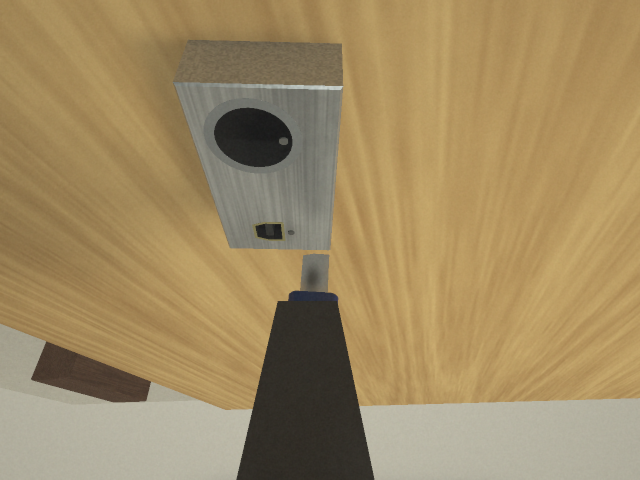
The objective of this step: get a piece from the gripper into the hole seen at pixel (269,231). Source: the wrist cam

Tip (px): [315, 260]
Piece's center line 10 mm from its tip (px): [313, 292]
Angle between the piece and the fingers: 3°
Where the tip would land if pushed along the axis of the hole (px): [316, 231]
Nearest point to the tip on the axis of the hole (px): [266, 260]
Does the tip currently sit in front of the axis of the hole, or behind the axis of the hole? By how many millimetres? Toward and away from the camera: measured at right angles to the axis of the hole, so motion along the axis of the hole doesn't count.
In front, 2 mm
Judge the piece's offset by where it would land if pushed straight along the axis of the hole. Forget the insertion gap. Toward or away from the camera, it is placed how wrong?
Too much toward the camera
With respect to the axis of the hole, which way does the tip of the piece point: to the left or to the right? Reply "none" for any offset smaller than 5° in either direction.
none
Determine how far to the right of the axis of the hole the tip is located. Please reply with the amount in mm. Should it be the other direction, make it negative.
14
